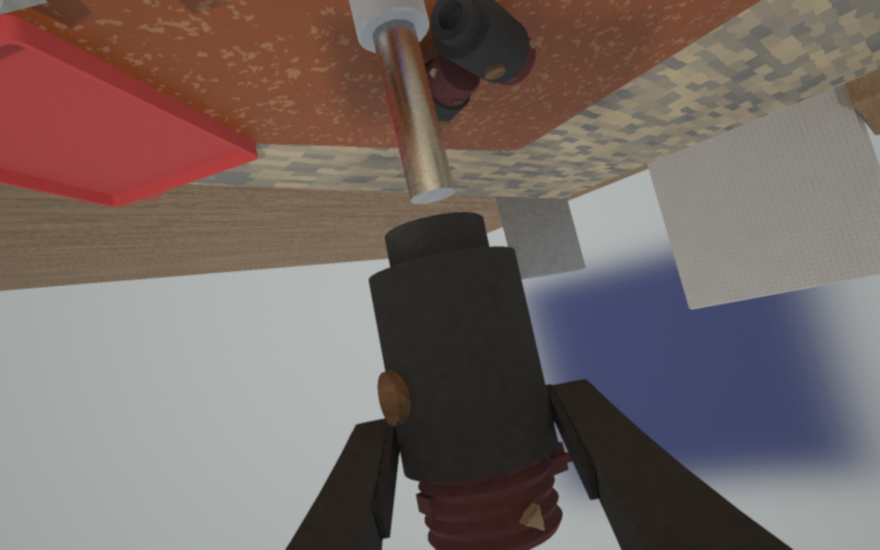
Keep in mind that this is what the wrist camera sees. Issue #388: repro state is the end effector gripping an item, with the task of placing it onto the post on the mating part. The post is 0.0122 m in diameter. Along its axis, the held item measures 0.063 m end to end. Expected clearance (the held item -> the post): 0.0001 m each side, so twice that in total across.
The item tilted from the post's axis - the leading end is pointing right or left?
right
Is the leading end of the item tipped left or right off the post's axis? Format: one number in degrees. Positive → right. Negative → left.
2
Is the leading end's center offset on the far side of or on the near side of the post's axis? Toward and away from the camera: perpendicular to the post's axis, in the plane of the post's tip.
near side
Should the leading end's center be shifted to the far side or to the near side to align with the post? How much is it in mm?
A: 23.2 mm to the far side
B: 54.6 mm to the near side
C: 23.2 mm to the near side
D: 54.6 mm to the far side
A
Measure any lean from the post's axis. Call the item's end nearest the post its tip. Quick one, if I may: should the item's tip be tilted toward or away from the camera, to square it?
Toward
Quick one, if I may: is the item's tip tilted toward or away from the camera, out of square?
Away
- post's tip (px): (433, 196)
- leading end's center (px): (433, 227)
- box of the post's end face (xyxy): [410, 187, 455, 203]
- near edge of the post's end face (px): (431, 190)
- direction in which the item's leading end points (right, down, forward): [-0.20, -0.97, 0.14]
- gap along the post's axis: 13.2 mm
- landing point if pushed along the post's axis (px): (420, 170)
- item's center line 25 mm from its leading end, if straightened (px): (460, 341)
